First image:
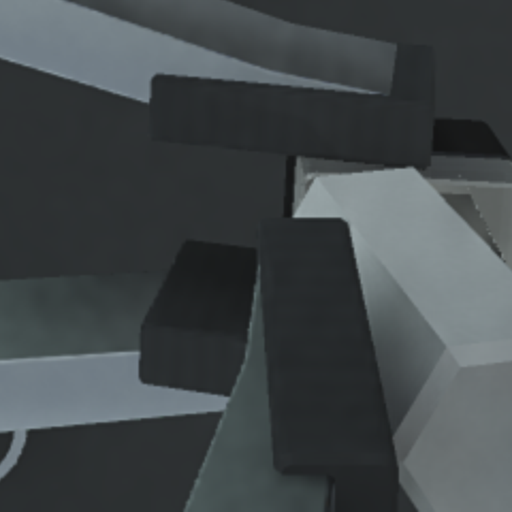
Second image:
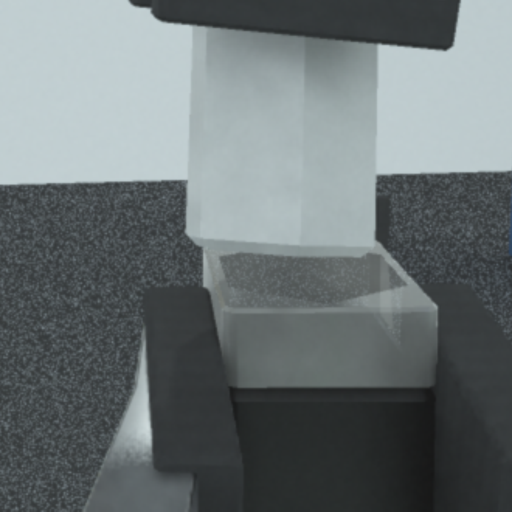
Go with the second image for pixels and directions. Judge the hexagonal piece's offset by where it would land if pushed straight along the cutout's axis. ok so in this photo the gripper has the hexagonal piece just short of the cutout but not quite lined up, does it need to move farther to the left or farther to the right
farther to the right

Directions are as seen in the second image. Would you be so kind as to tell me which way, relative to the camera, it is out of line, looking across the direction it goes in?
Toward the camera

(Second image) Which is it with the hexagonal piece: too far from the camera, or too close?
Too close to the camera, 6.8 mm.

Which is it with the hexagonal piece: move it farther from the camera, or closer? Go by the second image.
Move it farther from the camera, 6.8 mm.

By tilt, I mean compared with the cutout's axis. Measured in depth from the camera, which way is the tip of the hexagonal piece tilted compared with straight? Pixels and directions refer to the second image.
Toward the camera

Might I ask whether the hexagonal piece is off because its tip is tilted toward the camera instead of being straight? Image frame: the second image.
Yes

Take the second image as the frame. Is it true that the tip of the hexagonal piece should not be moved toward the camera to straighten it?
Yes
